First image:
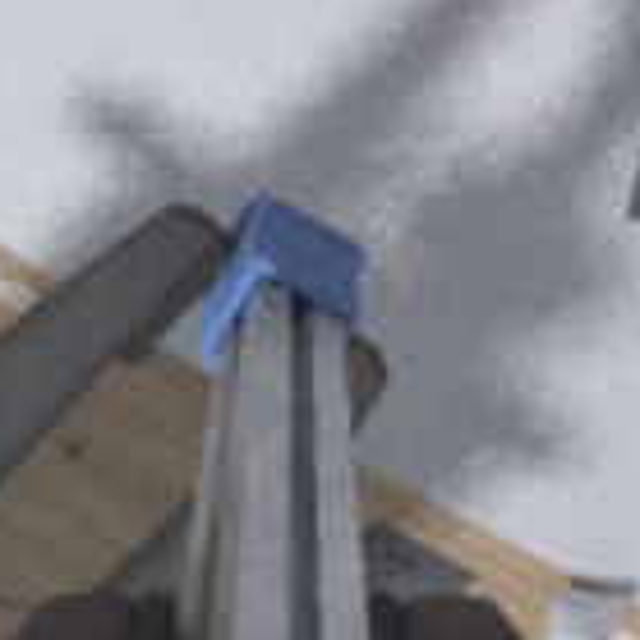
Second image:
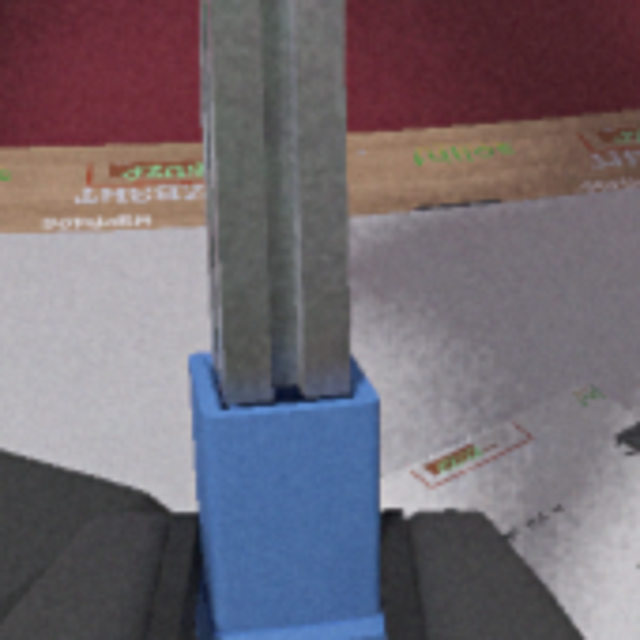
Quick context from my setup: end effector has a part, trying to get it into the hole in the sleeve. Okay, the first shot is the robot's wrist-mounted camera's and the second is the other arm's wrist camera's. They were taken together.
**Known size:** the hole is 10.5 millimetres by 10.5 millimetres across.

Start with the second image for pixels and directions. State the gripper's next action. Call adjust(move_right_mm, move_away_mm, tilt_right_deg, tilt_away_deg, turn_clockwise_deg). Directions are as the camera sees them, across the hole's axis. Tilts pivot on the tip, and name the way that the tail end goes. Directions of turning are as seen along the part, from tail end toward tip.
adjust(0.1, 0.0, 0, 0, 0)
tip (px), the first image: (278, 335)
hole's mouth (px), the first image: (279, 335)
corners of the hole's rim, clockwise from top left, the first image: (261, 275), (343, 319), (297, 393), (215, 351)
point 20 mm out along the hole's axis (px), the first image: (276, 404)
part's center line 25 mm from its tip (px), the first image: (275, 425)
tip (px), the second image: (278, 375)
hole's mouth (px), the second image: (279, 377)
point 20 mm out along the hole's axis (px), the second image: (272, 146)
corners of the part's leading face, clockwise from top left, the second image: (211, 358), (325, 349), (350, 393), (225, 404)
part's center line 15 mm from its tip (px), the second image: (273, 204)
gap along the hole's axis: 0.2 mm
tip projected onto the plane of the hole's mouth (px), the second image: (278, 377)
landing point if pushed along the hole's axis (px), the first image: (278, 335)
